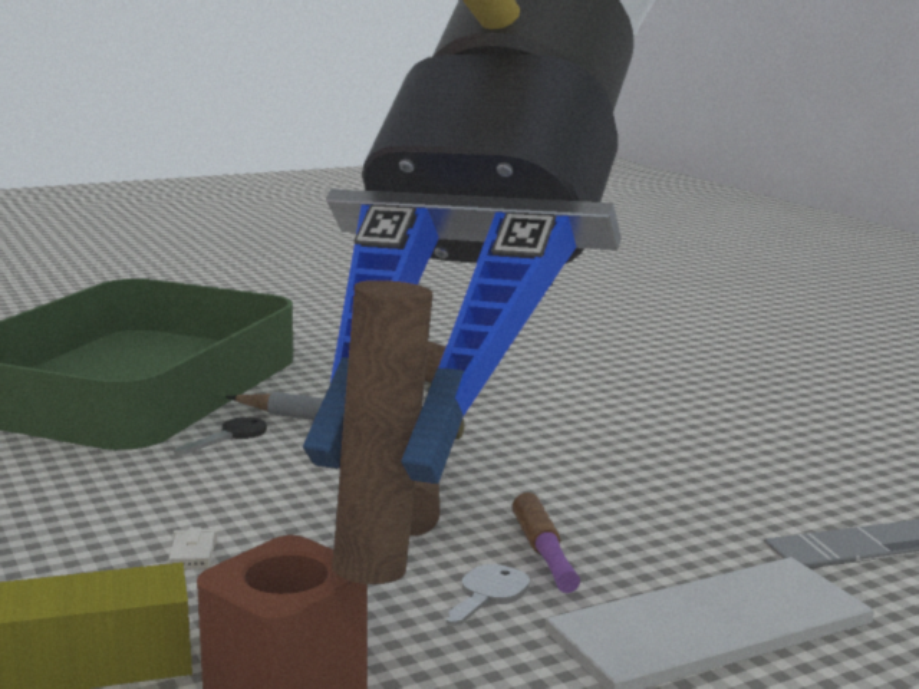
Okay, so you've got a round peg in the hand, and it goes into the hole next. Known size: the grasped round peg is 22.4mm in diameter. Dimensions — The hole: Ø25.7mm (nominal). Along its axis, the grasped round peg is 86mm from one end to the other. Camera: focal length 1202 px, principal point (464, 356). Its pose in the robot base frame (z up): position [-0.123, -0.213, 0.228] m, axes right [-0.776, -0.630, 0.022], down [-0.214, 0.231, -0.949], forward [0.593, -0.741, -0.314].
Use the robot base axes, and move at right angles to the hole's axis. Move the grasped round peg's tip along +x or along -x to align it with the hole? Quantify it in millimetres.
+x, 26 mm
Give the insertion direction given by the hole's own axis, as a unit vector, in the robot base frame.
[0.00, 0.00, -1.00]
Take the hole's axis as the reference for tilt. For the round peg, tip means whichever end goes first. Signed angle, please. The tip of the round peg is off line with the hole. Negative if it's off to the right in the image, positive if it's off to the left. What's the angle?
5°
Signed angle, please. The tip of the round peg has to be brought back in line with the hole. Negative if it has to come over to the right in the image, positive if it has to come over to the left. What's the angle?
-5°
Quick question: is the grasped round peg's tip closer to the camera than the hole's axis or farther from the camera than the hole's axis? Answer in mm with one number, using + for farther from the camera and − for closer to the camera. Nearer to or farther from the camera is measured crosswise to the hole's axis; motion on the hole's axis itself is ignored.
-12
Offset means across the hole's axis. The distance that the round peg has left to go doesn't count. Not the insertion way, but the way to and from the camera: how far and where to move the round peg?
12 mm farther from the camera
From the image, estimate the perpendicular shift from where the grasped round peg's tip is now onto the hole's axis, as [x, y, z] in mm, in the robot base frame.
[26.3, 9.5, 0.0]
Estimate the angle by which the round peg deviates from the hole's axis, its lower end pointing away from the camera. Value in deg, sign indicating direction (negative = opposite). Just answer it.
-3
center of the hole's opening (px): (286, 571)
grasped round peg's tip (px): (369, 567)
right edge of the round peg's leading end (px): (406, 569)
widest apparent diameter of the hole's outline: 83 px
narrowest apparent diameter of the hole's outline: 40 px
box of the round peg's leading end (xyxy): [332, 552, 406, 584]
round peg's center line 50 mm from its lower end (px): (383, 410)
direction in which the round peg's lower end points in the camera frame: [-0.10, 0.96, 0.26]
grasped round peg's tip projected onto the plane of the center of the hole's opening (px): (369, 587)
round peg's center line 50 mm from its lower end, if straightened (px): (368, 413)
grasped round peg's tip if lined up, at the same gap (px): (286, 551)
